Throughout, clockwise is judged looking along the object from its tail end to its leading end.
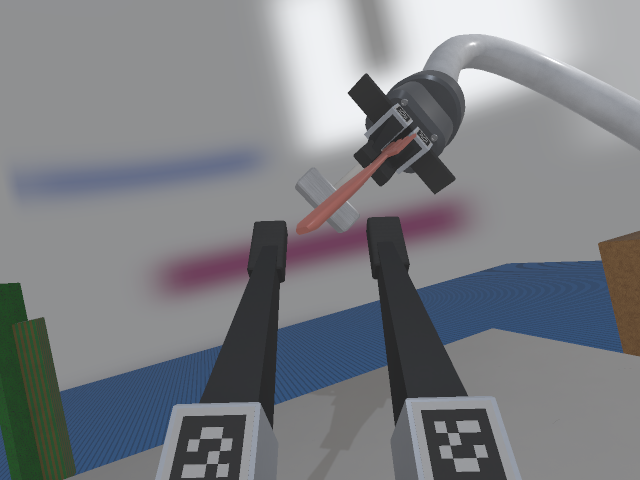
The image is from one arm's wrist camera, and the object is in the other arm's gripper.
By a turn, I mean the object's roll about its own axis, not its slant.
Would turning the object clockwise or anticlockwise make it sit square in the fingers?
Clockwise
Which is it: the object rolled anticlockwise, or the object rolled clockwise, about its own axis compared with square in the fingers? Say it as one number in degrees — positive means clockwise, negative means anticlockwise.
-19
